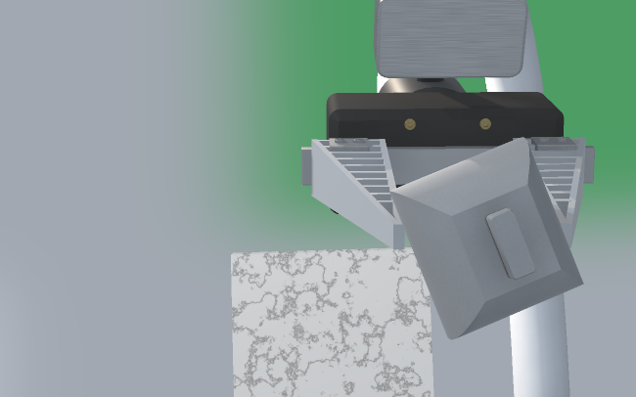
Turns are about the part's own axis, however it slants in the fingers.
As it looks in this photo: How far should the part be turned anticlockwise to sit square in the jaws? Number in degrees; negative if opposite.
-22

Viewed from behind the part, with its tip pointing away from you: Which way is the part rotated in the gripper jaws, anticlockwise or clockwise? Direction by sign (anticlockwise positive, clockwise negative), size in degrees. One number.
-22

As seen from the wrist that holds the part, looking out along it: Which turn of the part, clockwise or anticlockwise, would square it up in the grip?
anticlockwise
